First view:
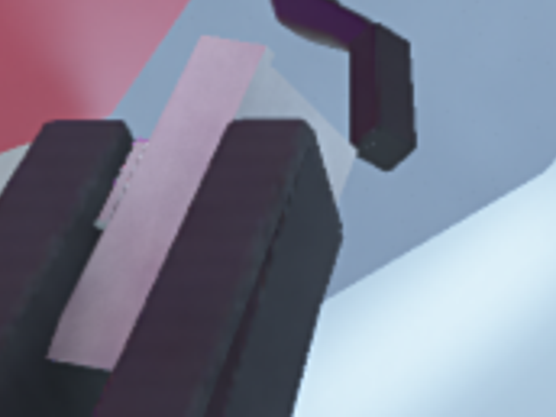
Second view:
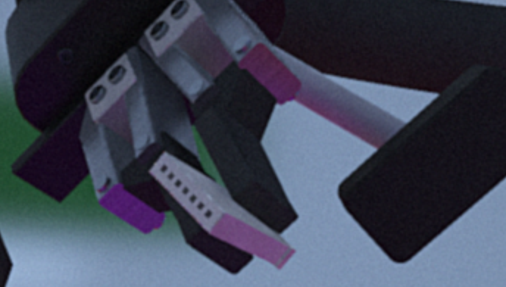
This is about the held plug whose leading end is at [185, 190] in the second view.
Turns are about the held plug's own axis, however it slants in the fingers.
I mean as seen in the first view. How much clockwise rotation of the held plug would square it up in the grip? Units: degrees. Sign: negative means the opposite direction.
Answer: -9
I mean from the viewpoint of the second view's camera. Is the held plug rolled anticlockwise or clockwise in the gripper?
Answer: anticlockwise
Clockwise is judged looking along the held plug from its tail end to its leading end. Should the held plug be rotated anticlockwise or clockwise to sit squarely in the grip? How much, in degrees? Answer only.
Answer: anticlockwise, 9°
